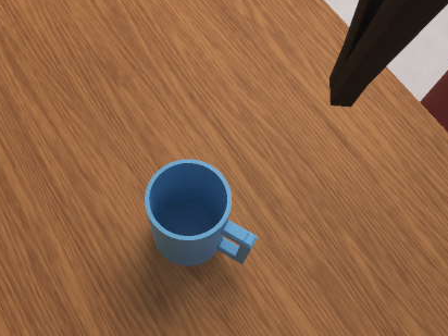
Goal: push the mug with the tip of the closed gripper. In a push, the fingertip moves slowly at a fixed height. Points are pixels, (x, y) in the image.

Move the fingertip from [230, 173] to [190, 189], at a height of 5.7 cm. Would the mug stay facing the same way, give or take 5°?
No
